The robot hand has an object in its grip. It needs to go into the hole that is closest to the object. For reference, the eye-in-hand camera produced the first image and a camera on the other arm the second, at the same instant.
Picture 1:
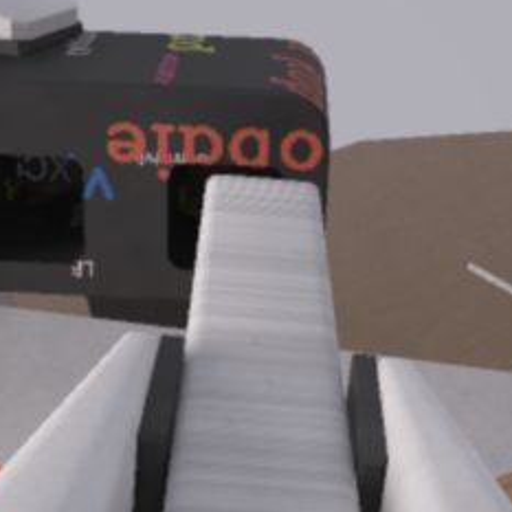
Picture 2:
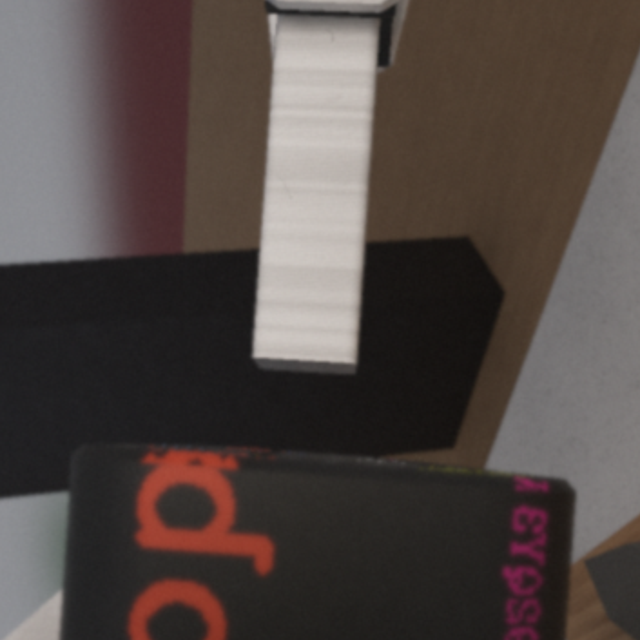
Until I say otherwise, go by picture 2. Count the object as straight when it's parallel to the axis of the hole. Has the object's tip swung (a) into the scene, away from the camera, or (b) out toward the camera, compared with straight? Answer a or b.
b
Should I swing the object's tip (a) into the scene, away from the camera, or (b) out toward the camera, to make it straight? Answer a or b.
a
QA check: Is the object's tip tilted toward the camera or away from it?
The tip is tilted 2° toward the camera.
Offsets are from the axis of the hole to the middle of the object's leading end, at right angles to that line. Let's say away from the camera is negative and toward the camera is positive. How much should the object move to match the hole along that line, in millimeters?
+5 mm
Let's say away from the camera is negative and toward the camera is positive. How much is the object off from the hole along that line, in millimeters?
-5 mm
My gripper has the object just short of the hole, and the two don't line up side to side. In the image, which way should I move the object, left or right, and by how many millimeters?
Right, 3 mm
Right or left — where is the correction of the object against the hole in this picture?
Right
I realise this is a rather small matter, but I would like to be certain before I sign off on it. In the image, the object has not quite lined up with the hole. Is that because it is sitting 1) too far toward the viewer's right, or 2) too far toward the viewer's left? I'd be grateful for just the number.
2
